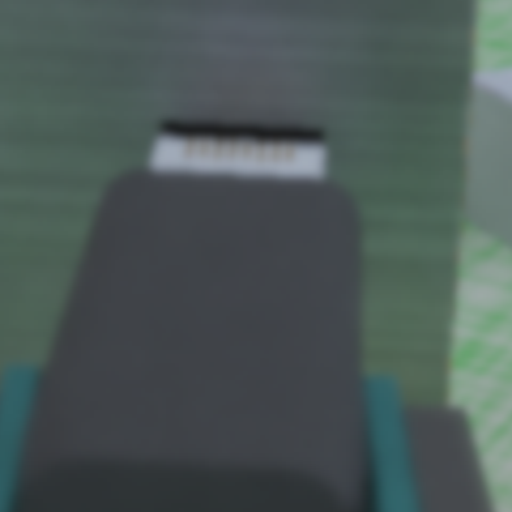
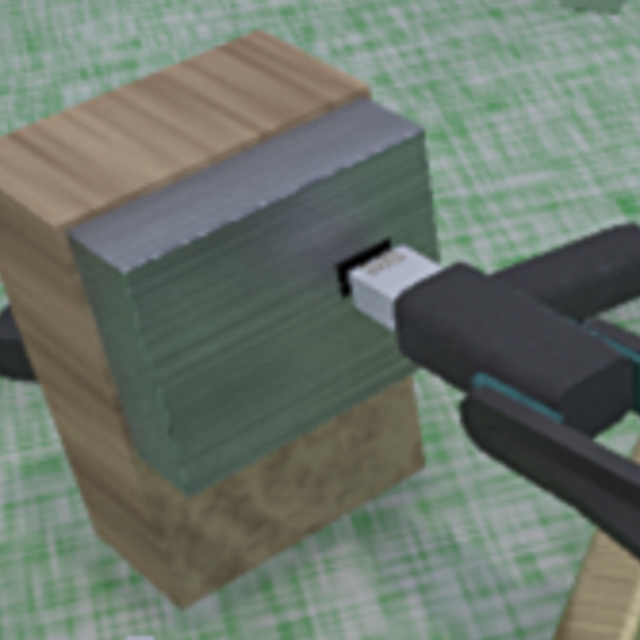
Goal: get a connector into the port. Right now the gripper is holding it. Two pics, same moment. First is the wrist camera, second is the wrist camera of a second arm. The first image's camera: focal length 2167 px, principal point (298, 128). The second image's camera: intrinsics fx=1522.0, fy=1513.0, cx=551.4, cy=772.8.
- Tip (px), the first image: (239, 186)
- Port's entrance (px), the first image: (240, 169)
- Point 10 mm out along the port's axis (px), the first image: (234, 219)
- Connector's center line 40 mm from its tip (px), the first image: (202, 434)
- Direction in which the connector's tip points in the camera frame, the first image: [0.02, -0.31, 0.95]
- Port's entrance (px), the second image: (365, 268)
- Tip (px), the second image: (378, 275)
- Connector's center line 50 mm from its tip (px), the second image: (573, 391)
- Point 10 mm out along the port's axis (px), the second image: (401, 290)
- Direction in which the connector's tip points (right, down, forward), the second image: [-0.66, -0.53, 0.52]
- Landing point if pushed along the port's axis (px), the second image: (366, 268)
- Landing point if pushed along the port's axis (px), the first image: (241, 169)
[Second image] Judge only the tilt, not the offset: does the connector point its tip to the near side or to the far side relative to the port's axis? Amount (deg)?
Far side, 1°
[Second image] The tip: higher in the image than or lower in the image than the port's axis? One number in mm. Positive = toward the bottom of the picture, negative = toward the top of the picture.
-0.1
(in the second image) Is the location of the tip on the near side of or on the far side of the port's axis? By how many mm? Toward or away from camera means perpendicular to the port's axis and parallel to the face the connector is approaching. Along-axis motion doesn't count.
Far side, 0.1 mm
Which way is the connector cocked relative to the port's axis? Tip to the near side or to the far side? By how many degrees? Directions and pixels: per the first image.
Far side, 1°
